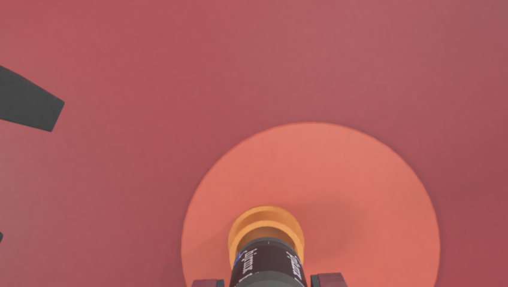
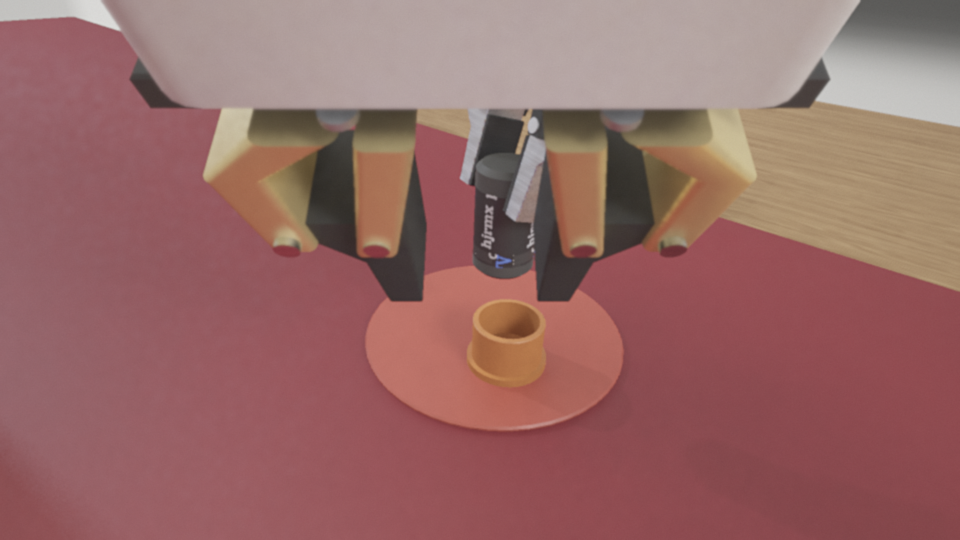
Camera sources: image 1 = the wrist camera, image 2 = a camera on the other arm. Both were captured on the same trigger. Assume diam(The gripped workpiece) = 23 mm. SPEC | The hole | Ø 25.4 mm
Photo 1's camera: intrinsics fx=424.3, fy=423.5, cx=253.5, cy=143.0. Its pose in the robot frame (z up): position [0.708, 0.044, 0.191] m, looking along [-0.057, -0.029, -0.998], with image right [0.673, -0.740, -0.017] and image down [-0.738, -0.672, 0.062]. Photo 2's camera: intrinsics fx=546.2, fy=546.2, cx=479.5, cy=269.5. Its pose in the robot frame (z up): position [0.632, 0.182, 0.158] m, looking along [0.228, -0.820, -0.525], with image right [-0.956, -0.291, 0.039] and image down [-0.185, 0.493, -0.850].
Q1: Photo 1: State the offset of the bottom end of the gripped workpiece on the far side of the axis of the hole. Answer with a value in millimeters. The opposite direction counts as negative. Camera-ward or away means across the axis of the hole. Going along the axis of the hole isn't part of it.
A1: -5.2
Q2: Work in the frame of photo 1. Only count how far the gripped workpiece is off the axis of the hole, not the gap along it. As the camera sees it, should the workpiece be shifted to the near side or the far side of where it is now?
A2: the far side
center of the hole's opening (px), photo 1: (266, 257)
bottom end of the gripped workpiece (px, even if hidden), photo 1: (267, 268)
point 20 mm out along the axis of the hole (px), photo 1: (267, 275)
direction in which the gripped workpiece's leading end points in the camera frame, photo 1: [0.02, -0.06, 1.00]
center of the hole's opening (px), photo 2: (509, 319)
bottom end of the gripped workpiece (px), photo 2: (502, 266)
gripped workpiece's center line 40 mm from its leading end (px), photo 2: (509, 166)
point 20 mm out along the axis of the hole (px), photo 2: (512, 278)
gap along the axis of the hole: 27.0 mm
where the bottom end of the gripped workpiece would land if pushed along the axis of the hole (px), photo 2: (498, 322)
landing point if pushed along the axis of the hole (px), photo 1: (266, 244)
